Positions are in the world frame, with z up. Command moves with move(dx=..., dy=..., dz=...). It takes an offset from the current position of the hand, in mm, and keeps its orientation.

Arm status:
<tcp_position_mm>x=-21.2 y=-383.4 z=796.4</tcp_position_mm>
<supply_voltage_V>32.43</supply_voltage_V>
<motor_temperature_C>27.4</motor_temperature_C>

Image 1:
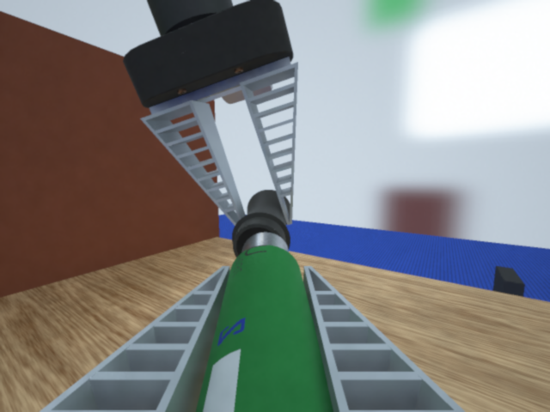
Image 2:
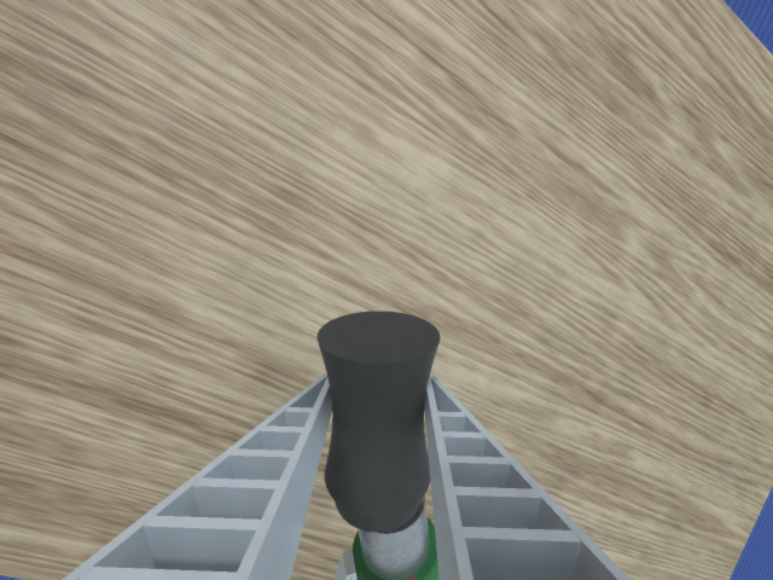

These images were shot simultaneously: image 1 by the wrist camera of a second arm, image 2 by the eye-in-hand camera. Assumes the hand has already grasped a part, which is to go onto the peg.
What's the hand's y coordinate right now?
-383.4 mm
